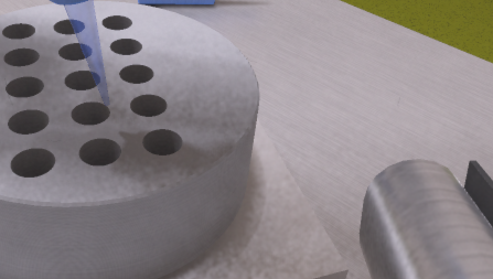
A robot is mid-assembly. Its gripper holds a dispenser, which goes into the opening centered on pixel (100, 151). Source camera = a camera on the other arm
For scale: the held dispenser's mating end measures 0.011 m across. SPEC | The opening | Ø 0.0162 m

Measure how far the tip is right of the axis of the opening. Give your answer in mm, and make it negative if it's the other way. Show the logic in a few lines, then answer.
Tip at (107, 104), opening at (100, 151)
Gap along the axis ≈ 12.7 mm
Pushed straight in, it lands at (108, 128)
Its miss has a component of 9.0 px right
Scale that way ≈ 2.55 px/mm
Offset = 9.0 / 2.55 = 3.5 mm
=> 3.5
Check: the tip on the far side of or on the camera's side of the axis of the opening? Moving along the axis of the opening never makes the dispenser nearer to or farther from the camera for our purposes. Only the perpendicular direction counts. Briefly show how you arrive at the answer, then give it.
Tip at (107, 104), opening at (100, 151)
Gap along the axis ≈ 12.7 mm
Pushed straight in, it lands at (108, 128)
Its miss has a component of 22.5 px away from the camera
Scale that way ≈ 1.63 px/mm
Offset = 22.5 / 1.63 = 13.8 mm
=> far side
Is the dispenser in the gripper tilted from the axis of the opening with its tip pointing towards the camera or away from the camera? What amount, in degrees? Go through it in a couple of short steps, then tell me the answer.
Tip at (107, 104)
30 mm back along its center line: (88, 39)
If it were straight, that would be at (104, 39)
The difference has a component of 2.5 px away from the camera
At about 1.39 px/mm, that's 2.5 / 1.39 = 1.8 mm
Its tail end leans asin(1.8 / 30) = 3° that way, so its tip points towards the camera
=> towards, 3 degrees
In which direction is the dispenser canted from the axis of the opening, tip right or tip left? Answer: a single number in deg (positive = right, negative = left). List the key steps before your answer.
Tip at (107, 104)
30 mm back along its center line: (88, 39)
If it were straight, that would be at (104, 39)
The difference has a component of 15.9 px left
At about 2.77 px/mm, that's 15.9 / 2.77 = 5.7 mm
Its tail end leans asin(5.7 / 30) = 11° that way, so its tip points right
=> 11
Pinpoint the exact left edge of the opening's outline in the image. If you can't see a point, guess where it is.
(78, 153)
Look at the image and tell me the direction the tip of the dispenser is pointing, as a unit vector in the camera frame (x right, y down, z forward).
[0.11, 0.83, 0.55]
